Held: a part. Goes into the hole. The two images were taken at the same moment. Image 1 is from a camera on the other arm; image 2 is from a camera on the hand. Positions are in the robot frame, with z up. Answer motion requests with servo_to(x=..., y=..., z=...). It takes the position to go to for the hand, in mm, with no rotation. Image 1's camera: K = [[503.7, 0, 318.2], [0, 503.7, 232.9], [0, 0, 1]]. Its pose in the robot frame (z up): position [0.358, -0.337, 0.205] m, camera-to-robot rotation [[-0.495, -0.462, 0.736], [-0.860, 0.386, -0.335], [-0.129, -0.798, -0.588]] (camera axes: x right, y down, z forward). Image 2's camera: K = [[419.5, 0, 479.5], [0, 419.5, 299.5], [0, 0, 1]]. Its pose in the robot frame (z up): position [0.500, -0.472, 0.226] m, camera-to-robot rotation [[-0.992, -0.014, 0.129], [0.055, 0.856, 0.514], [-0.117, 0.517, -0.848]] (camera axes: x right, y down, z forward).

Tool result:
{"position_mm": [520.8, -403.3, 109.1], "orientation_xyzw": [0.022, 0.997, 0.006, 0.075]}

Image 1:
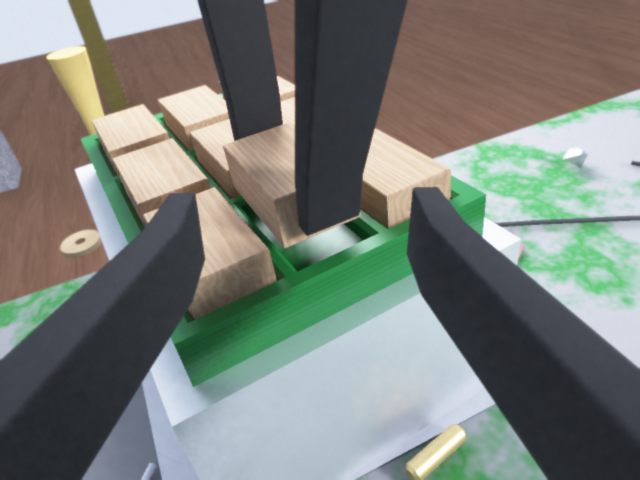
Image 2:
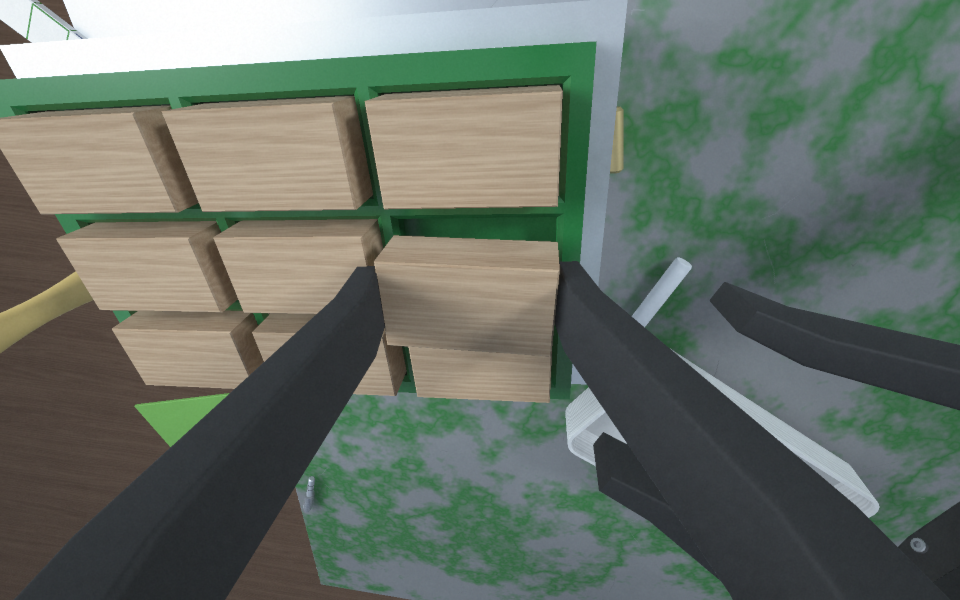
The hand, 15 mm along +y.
servo_to(x=520.8, y=-388.3, z=109.1)

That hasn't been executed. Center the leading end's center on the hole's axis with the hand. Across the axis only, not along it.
servo_to(x=520.7, y=-405.5, z=109.1)
